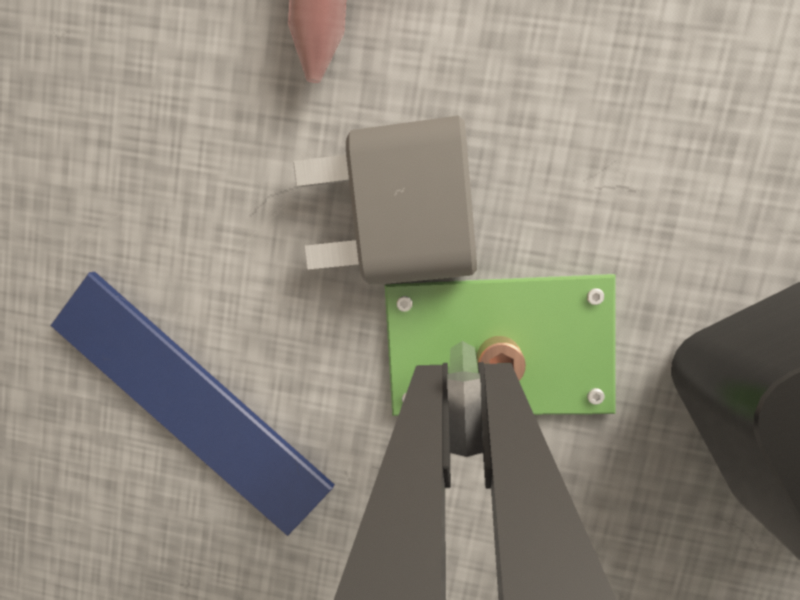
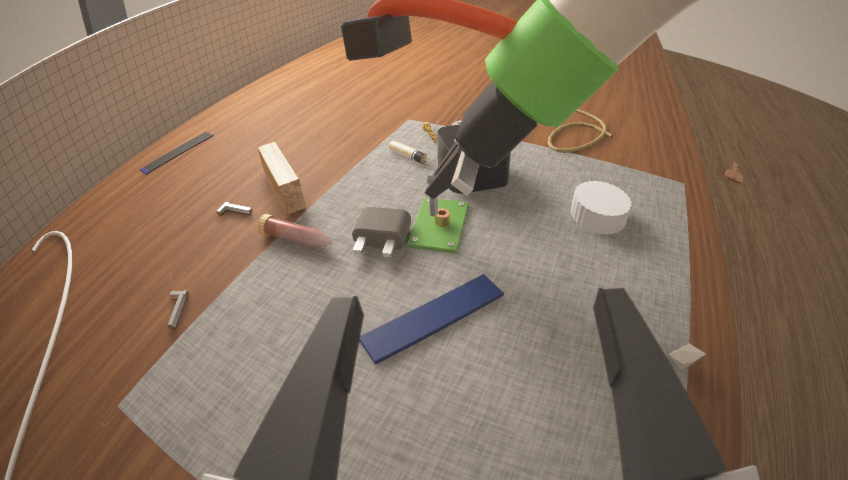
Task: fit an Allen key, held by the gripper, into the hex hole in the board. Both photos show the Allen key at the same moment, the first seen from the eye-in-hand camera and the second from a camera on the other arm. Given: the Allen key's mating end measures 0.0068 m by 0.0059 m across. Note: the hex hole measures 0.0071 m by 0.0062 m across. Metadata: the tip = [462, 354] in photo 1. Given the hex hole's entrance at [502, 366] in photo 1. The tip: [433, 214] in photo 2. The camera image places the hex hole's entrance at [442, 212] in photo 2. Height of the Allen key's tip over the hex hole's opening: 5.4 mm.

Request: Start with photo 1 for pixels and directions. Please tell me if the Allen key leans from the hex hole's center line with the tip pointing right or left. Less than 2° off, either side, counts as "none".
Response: none
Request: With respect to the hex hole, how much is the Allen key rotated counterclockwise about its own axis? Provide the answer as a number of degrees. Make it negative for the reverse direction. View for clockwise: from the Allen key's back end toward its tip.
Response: 0
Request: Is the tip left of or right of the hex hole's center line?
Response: Left
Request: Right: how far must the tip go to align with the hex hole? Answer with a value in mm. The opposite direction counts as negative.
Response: 10.2
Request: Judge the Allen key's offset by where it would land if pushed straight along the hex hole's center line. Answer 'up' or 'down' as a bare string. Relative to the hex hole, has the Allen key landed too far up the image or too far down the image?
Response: up
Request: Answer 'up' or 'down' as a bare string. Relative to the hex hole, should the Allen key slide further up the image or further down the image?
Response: down
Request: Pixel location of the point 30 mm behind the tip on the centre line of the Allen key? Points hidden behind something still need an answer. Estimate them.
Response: [464, 392]
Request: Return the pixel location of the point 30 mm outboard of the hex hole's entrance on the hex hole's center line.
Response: [515, 406]
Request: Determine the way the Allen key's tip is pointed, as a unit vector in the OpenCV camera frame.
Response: [0.12, -0.13, 0.98]
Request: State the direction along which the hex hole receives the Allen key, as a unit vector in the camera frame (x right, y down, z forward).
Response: [0.12, -0.13, 0.98]
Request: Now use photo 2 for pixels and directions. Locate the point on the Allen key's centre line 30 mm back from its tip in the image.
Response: [432, 180]
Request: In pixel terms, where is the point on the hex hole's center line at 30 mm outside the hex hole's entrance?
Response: [442, 180]
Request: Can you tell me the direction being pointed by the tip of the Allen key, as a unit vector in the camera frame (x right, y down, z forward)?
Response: [0.03, 0.75, 0.66]
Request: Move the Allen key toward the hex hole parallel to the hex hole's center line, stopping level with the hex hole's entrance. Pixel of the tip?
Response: [433, 219]
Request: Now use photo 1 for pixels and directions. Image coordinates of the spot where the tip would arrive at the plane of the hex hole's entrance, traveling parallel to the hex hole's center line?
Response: [462, 348]
